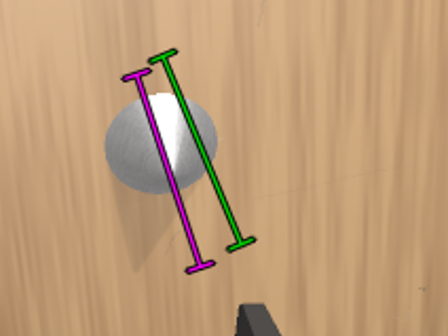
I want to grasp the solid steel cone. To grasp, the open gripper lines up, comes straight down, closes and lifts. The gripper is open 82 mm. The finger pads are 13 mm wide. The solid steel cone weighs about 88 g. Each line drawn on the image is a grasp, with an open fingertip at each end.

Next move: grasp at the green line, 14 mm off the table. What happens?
A finger catches its edge, and pushes it aside.
